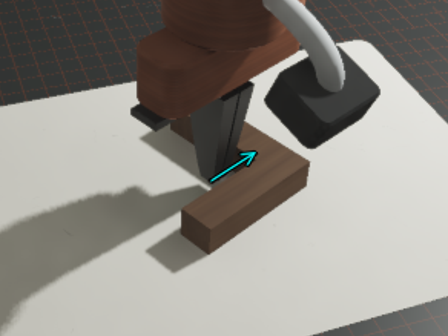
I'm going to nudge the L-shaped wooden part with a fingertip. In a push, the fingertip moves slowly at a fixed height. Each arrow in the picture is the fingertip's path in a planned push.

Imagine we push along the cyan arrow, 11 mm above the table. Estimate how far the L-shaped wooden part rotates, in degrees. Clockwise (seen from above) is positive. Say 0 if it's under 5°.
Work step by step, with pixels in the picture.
The push goes from (211, 180) to (254, 153).
In the picture, it goes mostly right.
The center of mass is at (235, 167).
The push's line passes through the center of mass.
Pushing right, through the center of mass, slides it with almost no turn.
Answer: 0
